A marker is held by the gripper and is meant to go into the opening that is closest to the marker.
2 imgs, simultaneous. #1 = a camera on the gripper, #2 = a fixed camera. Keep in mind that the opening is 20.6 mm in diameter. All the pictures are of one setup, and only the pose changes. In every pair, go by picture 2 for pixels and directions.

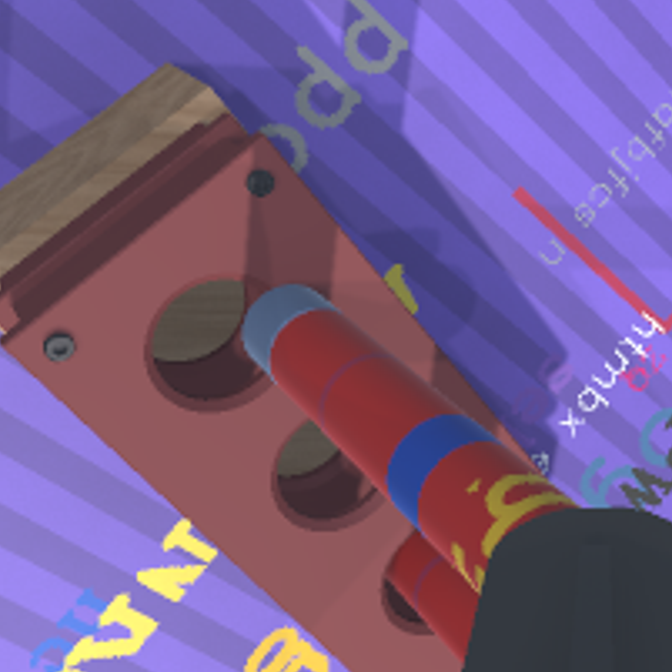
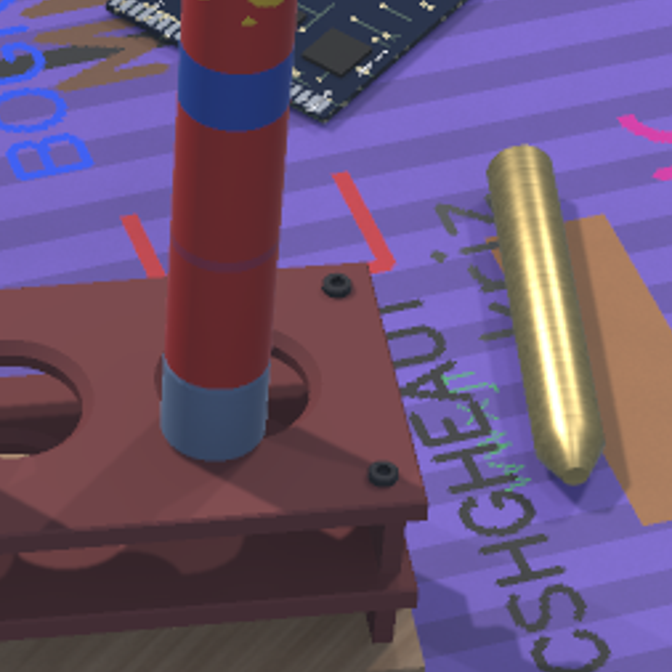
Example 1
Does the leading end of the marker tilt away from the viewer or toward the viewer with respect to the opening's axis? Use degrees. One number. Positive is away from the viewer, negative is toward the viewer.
0
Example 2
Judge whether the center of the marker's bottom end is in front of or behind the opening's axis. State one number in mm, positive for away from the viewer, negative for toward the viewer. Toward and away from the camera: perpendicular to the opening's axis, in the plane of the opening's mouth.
-10
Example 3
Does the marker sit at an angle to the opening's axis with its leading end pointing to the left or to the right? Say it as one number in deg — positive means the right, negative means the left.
0
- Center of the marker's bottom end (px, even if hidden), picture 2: (212, 428)

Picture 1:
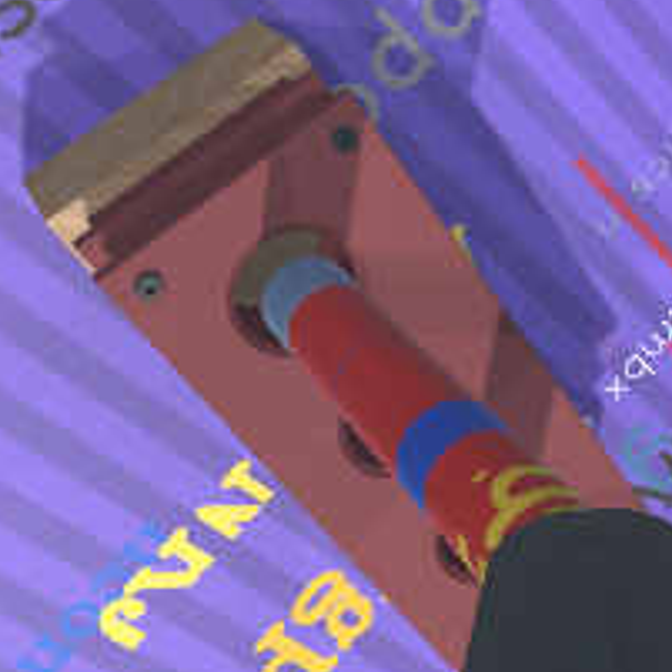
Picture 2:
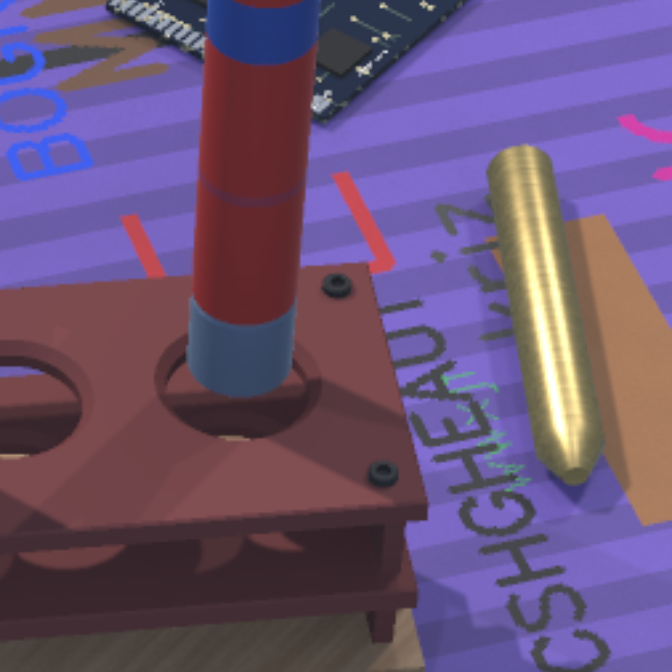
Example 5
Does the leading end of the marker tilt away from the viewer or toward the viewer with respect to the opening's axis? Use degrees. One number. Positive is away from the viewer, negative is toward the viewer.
0
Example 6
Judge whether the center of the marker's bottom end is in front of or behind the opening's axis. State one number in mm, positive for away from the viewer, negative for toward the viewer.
0
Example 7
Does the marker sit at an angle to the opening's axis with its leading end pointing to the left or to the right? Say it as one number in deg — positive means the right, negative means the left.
0
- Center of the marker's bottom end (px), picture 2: (239, 365)

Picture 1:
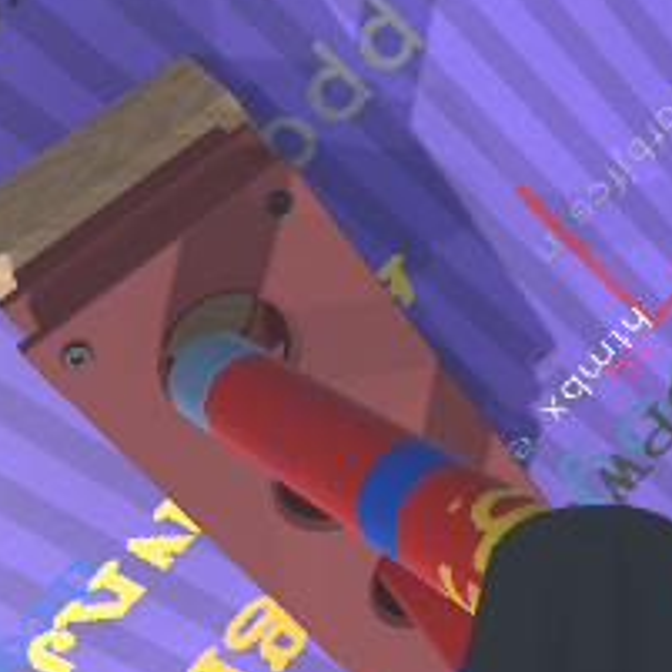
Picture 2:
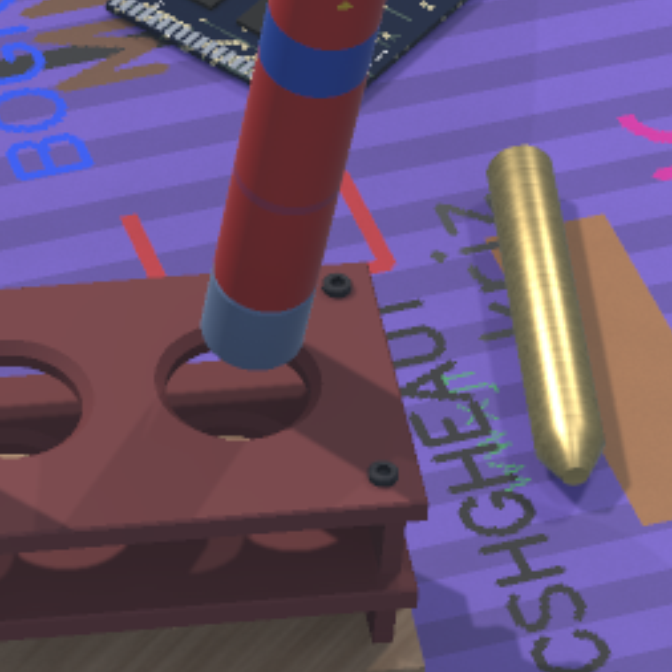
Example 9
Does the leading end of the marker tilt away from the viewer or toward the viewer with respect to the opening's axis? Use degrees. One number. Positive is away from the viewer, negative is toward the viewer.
10
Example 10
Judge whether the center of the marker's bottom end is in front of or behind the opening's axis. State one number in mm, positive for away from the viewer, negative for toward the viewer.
5
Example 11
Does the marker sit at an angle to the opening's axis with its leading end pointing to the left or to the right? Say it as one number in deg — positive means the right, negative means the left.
-5
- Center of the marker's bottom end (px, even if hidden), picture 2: (251, 332)

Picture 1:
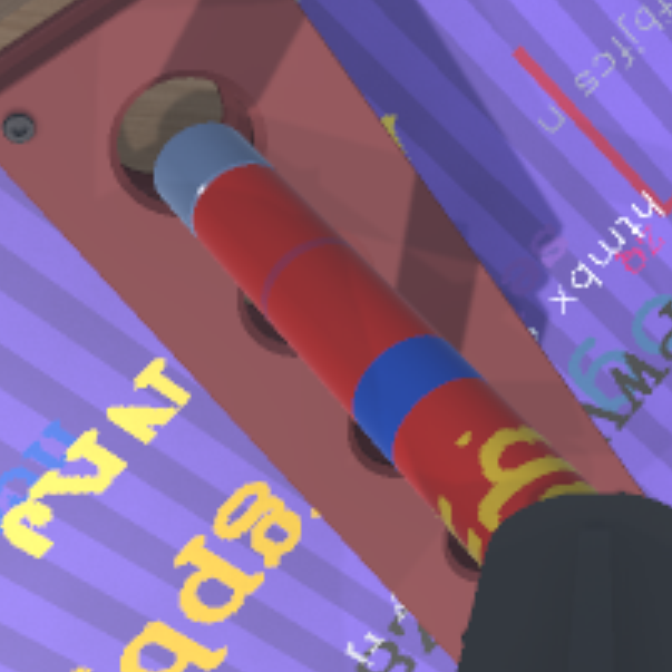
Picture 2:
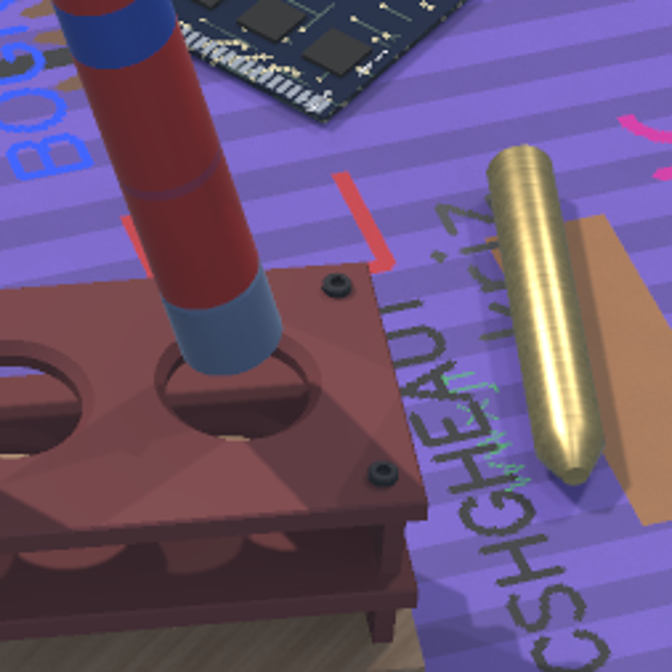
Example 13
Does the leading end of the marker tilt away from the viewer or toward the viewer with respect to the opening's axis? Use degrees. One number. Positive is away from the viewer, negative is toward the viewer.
4
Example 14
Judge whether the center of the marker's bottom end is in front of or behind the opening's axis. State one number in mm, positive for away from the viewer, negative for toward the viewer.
1
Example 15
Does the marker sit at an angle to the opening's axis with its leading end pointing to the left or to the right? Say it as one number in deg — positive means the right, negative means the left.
16
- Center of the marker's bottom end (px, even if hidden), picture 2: (233, 341)
